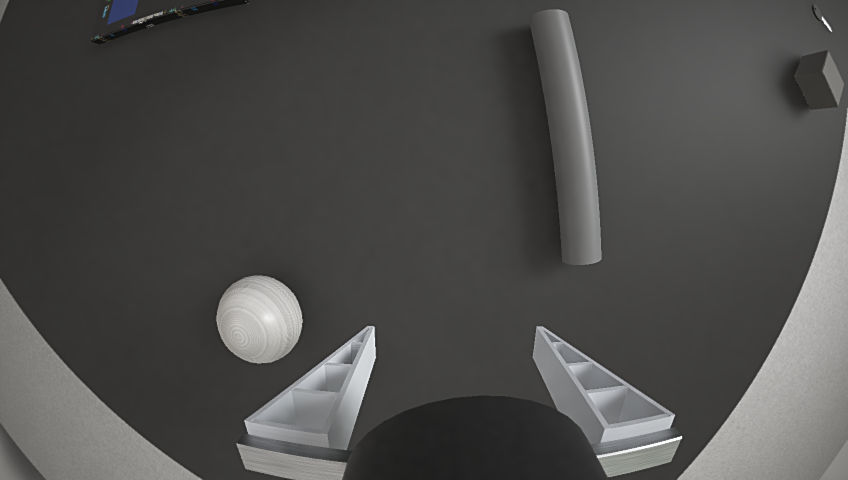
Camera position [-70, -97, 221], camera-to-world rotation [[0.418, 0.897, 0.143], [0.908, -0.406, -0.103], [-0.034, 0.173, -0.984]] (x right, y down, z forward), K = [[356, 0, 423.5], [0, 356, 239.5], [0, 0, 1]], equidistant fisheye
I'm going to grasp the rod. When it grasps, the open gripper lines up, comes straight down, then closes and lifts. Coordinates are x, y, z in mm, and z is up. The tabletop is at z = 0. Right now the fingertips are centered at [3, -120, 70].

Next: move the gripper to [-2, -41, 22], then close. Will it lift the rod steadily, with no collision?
No.

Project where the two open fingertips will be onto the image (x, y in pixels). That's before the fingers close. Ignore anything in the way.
[507, 245] and [622, 246]
